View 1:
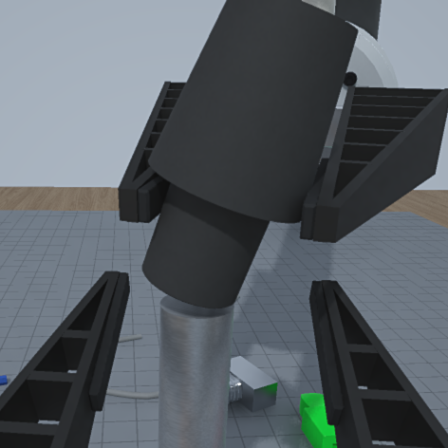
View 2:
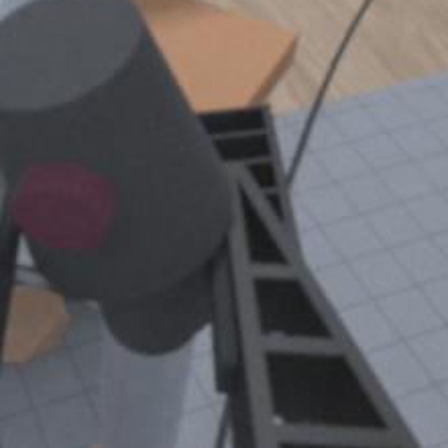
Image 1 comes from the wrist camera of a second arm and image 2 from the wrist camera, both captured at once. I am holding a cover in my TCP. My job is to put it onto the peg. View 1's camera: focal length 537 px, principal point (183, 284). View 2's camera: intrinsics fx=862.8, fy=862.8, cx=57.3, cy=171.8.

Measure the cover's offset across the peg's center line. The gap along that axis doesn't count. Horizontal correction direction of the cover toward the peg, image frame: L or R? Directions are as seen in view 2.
L

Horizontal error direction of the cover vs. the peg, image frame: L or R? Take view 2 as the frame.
R

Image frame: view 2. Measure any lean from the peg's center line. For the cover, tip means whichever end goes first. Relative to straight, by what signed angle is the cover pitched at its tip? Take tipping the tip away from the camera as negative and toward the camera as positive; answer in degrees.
-3°

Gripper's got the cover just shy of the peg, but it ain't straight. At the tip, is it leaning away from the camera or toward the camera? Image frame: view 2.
Away

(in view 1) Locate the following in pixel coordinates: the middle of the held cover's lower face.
(188, 282)

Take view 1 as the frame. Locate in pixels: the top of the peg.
(197, 303)

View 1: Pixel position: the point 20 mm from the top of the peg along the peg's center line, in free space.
(200, 216)

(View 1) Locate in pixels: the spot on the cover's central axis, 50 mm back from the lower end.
(280, 49)

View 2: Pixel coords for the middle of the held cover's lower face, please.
(162, 292)

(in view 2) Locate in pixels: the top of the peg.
(150, 315)

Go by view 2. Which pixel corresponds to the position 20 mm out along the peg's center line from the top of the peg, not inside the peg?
(158, 243)

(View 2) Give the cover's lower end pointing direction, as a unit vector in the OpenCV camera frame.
[0.33, 0.66, 0.68]

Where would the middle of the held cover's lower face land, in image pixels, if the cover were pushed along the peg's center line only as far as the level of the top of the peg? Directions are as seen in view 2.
(160, 310)

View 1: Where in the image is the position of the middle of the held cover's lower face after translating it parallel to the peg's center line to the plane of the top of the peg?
(188, 304)

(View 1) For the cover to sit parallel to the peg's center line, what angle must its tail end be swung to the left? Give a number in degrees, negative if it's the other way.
18

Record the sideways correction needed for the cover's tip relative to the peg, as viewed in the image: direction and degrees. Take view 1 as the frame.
Right, 18°
